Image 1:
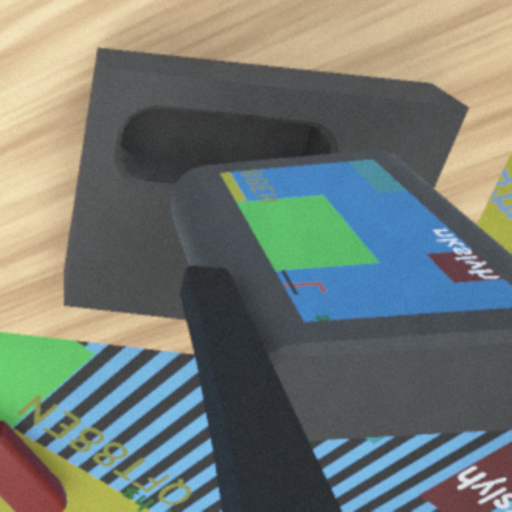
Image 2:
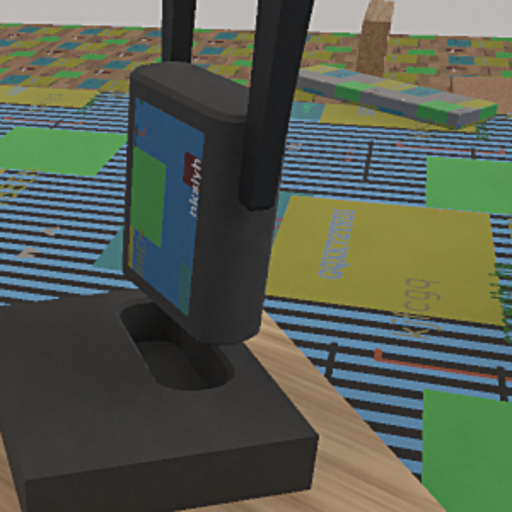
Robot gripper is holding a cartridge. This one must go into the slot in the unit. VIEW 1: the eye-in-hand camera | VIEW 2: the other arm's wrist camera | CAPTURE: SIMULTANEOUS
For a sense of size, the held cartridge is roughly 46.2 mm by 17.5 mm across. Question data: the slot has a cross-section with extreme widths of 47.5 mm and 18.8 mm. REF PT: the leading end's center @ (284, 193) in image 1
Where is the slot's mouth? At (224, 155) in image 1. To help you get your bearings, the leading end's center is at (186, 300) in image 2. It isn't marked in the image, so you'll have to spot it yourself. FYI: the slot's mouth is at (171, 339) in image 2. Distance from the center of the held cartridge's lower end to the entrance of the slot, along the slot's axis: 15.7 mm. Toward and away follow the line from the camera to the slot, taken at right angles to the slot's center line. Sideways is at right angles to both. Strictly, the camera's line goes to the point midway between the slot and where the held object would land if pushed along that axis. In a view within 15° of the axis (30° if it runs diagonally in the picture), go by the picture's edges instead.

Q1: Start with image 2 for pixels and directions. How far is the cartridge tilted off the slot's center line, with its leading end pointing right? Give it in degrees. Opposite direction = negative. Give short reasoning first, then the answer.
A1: Leading end at (186, 300)
50 mm back along its center line: (203, 99)
If it were straight, that would be at (197, 97)
The difference has a component of 6.3 px right
At about 4.67 px/mm, that's 6.3 / 4.67 = 1.3 mm
Its back end leans asin(1.3 / 50) = 1° that way, so its leading end points left
Answer: -1
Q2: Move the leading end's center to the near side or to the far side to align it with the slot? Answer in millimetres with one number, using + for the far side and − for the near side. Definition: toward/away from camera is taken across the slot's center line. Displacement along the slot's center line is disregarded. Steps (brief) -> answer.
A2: Image 2: leading end at (186, 300), slot at (171, 339)
Image 1: leading end at (284, 193), slot at (224, 155)
Let g be the gap along the axis, d the offset away from image 2's camera, and s the offset to the right in image 2
s ≈ 3.3 mm
In image 2 it looks 9.7 mm out along the axis: 0.87 g + 0.5 d = 9.7
In image 1 it looks 12.0 mm out along the axis: 0.5 g - 0.72 d - 0.48 s = 12.0
Solving: g = 15.7 mm, d = -8.0 mm
Answer: 8.0
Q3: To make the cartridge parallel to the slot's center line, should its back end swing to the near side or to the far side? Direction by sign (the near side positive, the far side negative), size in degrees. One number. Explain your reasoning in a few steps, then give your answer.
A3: If it were straight, the cartridge would be seen about 63° from end-on
It's seen about 61° from end-on
Its back end leans 63 - 61 = 2° to the near side, so its leading end points to the far side
Answer: -2
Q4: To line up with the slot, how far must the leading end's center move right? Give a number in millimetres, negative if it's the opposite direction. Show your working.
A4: Leading end at (186, 300), slot at (171, 339)
Gap along the axis ≈ 15.7 mm
Pushed straight in, it lands at (183, 355)
Its miss has a component of 12.7 px right
Scale that way ≈ 3.88 px/mm
Offset = 12.7 / 3.88 = 3.3 mm
Answer: -3.3
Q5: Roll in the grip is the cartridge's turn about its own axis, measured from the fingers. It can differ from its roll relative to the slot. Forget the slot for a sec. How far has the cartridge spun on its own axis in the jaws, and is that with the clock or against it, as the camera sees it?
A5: 12 degrees against the clock
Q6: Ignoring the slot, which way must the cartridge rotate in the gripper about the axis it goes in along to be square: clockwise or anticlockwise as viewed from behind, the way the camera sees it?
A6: clockwise
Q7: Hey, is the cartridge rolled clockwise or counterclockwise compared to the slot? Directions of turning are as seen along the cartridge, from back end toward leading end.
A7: Counterclockwise
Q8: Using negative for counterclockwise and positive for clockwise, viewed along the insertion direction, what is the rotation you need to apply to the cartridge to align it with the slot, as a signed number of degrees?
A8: +12°
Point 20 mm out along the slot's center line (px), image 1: (248, 200)
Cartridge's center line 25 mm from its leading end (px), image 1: (336, 265)
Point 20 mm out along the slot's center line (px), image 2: (174, 271)
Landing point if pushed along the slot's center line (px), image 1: (262, 158)
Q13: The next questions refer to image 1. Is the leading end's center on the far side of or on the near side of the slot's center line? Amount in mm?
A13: 5.0 mm to the far side
